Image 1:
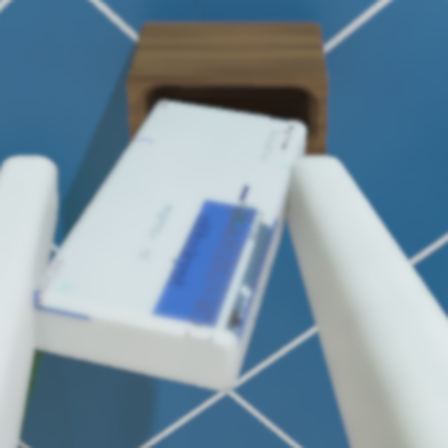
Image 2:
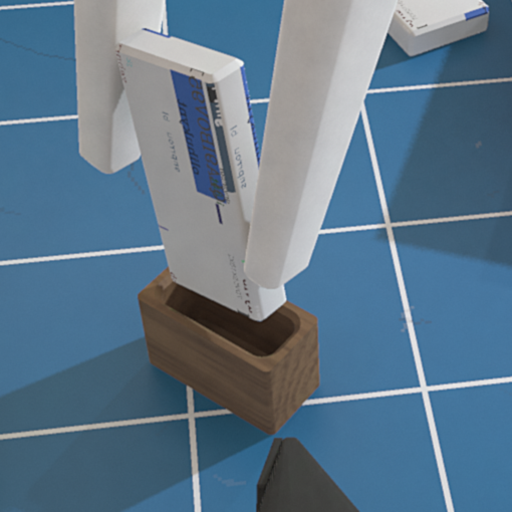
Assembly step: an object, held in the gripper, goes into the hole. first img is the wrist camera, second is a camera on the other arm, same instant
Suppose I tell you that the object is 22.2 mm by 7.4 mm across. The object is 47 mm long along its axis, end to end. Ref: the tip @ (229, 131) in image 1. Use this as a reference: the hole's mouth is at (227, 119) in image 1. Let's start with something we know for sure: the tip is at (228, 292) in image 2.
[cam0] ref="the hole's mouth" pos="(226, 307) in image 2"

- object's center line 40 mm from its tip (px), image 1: (148, 300)
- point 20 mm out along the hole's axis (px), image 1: (221, 199)
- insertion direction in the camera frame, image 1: [0.07, -0.38, 0.92]
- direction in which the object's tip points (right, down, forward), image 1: [0.26, -0.31, 0.92]
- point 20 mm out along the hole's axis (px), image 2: (218, 228)
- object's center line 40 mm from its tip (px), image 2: (185, 92)
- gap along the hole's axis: 0.0039 m
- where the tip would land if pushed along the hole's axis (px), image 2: (230, 307)
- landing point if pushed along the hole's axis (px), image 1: (230, 117)

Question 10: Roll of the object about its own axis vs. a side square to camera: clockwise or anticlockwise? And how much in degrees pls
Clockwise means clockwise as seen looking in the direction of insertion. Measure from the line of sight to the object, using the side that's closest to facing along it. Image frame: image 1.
anticlockwise, 19°

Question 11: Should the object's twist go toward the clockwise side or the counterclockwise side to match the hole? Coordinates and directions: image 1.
counterclockwise

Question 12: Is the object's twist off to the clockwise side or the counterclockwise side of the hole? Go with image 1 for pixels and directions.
clockwise

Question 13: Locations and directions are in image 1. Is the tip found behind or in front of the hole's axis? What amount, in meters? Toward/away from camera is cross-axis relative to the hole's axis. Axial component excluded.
in front, 0.0004 m

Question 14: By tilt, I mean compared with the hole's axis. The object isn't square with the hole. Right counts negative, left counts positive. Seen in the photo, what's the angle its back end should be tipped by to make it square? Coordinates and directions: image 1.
-11°

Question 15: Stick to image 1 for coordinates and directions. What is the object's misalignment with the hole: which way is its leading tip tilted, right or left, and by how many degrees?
Right, 11 degrees

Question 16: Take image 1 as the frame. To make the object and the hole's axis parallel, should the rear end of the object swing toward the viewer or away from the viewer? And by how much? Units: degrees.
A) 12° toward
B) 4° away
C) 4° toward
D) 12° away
B

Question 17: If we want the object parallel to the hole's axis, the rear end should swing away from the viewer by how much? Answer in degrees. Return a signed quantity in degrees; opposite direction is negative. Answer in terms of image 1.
4
